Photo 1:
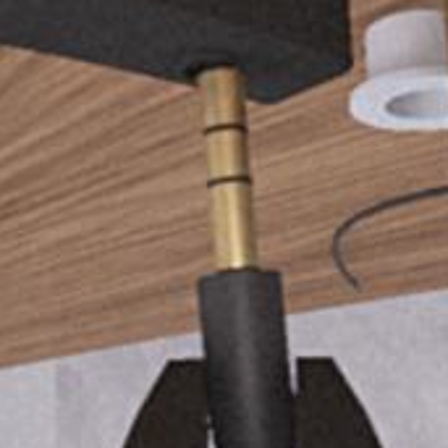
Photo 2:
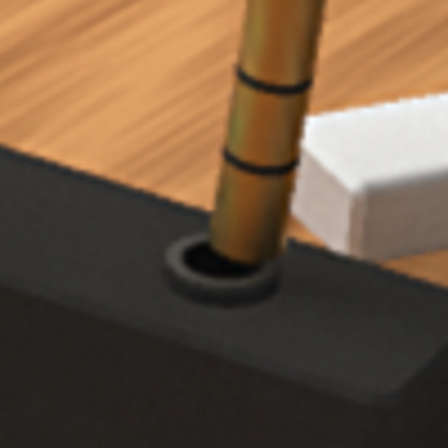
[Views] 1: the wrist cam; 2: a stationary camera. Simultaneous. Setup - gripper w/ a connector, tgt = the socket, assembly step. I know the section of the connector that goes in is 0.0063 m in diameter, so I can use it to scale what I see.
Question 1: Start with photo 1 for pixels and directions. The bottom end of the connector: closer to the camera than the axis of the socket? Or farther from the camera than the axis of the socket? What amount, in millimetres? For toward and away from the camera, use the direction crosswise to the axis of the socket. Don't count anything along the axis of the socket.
closer, 1 mm

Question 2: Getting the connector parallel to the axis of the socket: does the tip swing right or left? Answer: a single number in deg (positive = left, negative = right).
-3

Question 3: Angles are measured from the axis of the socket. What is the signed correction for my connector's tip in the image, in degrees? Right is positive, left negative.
3°

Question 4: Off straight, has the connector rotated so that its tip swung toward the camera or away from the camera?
Toward the camera

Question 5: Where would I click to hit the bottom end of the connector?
[219, 70]

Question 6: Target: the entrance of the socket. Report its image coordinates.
[205, 71]

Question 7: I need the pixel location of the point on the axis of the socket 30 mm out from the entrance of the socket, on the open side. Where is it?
[210, 275]

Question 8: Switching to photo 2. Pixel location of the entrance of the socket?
[222, 260]

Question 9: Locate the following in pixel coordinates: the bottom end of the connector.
[245, 251]

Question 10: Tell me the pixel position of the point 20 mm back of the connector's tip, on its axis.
[280, 38]

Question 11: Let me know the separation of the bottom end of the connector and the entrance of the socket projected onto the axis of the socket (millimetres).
0 mm

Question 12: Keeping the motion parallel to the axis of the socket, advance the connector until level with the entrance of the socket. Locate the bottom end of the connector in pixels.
[244, 255]

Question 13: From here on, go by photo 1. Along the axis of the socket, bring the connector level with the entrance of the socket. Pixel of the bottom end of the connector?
[219, 68]
